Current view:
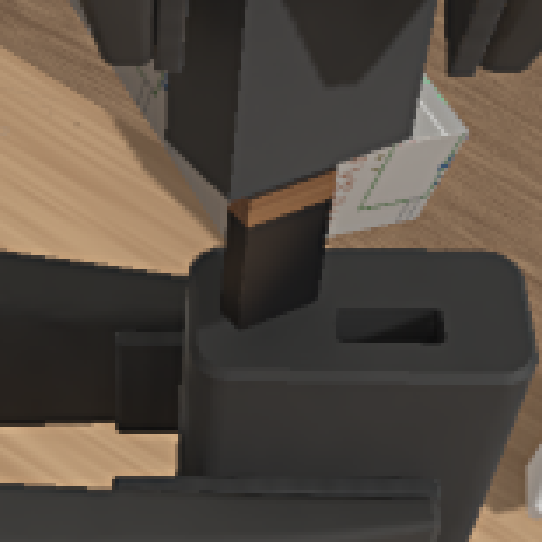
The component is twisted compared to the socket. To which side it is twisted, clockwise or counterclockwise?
Counterclockwise
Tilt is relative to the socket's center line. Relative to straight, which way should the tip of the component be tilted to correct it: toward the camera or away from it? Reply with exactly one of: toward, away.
away
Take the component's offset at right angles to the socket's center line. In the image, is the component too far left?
Yes
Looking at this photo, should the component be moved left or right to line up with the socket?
It should be moved right.
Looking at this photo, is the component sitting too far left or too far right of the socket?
It's sitting too far left.
